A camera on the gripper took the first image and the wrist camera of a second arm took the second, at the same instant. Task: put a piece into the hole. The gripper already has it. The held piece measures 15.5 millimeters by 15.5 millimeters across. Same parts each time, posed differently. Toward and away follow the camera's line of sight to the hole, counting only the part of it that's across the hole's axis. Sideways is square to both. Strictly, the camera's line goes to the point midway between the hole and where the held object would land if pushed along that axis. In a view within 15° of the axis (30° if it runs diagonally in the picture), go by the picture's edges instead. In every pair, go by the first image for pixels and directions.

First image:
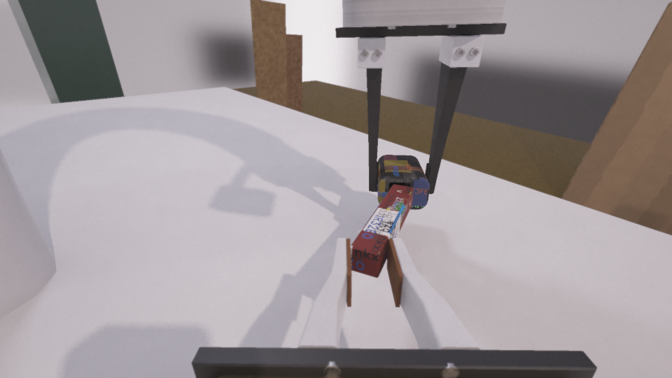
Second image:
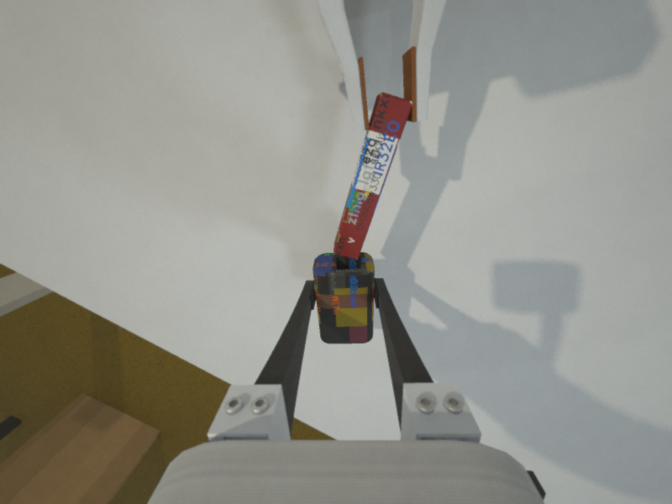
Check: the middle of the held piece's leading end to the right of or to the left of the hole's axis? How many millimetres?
2 mm right

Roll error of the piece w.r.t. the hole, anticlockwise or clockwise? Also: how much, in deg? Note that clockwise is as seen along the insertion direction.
0°

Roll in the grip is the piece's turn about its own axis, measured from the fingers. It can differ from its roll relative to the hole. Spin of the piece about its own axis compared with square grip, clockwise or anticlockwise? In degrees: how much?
0°

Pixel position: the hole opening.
(398, 192)

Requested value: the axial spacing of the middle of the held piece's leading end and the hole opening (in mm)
9

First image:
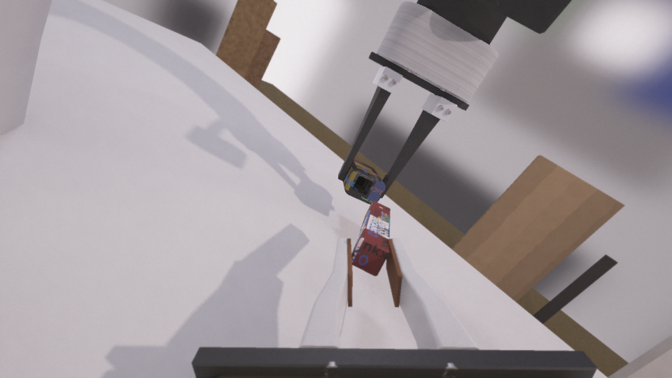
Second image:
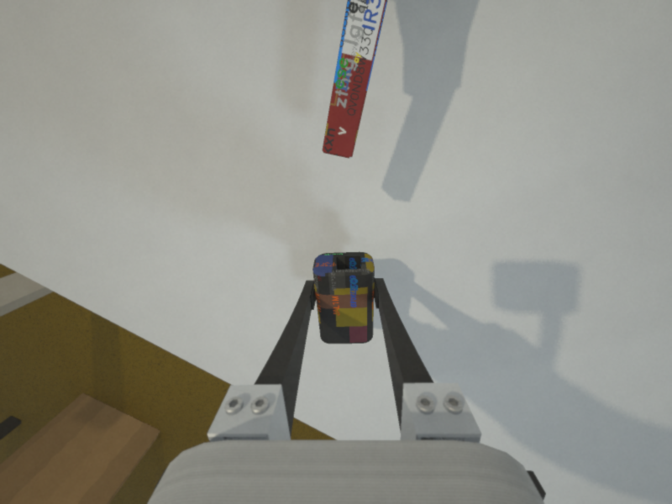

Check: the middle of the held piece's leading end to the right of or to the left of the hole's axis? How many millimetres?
2 mm right

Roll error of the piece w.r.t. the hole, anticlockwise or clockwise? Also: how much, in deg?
2° anticlockwise

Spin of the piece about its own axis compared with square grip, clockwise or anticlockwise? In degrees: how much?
24° clockwise

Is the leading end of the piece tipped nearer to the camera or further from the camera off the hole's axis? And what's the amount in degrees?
12° further

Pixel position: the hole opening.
(362, 185)

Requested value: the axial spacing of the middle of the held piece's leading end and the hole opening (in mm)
66

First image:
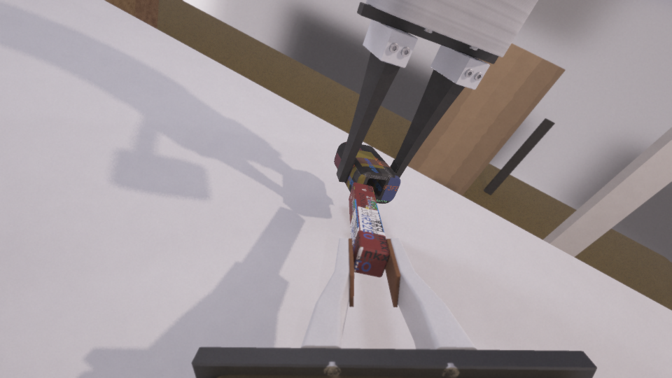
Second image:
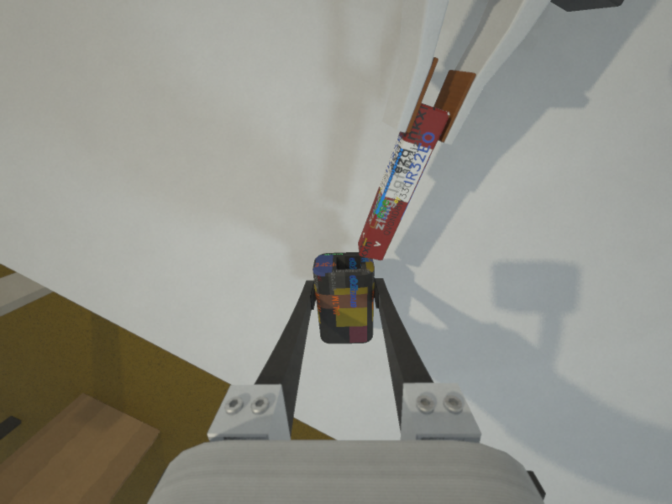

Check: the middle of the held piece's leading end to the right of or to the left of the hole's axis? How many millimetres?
11 mm left

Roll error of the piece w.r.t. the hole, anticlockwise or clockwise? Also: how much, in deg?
2° anticlockwise

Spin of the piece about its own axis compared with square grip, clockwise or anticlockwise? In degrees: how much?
14° clockwise

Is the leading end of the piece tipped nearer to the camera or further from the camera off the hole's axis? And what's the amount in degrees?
17° further

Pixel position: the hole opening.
(374, 187)

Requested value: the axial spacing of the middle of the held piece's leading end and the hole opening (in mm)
5
